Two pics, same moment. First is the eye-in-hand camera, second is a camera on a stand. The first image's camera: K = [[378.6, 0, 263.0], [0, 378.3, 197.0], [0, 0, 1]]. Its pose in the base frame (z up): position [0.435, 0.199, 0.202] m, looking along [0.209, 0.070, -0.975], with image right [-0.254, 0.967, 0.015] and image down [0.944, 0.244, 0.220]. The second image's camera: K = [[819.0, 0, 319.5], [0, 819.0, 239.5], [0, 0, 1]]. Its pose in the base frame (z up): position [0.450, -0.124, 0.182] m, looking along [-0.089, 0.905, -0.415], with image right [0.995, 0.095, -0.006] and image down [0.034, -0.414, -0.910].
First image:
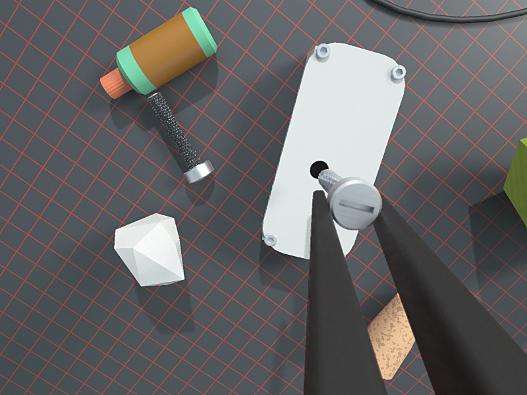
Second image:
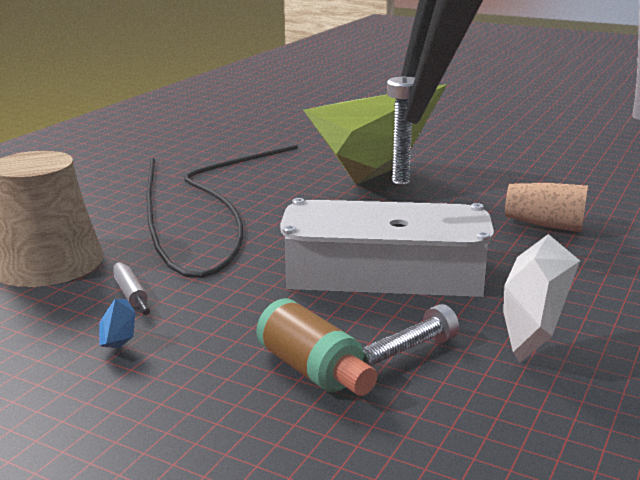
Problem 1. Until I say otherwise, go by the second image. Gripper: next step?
It's lined up and straight, so guide it straight in.
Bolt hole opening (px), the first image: (319, 170)
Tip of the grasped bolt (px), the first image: (327, 178)
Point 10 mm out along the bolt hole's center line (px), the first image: (323, 173)
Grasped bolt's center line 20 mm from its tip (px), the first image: (337, 187)
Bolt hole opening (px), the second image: (398, 223)
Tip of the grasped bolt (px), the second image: (401, 181)
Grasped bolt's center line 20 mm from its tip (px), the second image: (402, 139)
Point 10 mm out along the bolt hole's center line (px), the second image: (399, 203)
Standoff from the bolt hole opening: 21 mm
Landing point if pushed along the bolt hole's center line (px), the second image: (399, 223)
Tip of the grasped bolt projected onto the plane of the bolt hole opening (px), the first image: (319, 170)
